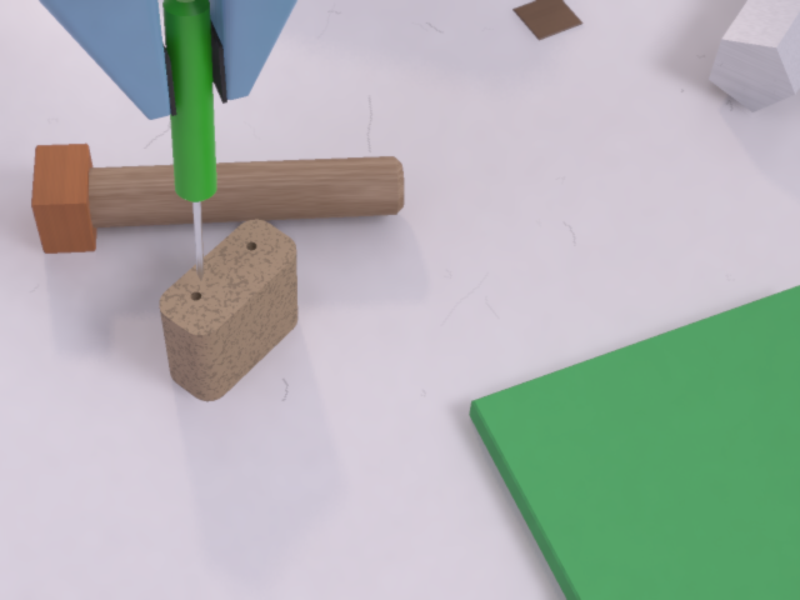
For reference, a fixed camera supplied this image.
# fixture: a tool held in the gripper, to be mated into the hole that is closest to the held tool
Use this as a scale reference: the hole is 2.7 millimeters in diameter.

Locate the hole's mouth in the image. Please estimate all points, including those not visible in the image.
(196,296)
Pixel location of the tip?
(201,281)
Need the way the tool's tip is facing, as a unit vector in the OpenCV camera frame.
[-0.06, 0.72, 0.69]
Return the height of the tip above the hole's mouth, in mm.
5.1
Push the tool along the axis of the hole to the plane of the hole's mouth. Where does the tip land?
(202,293)
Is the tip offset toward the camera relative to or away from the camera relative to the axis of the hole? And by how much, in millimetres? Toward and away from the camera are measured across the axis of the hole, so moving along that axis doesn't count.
0.6 mm away
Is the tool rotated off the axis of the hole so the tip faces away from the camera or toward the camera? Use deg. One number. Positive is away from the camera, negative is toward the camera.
-10
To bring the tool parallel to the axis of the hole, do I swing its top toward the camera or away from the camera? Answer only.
Toward
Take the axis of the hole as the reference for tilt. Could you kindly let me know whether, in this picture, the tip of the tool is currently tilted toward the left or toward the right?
The tip is tilted toward the left.
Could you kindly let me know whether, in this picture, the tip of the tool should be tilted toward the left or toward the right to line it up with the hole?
The tip should be tilted toward the right.
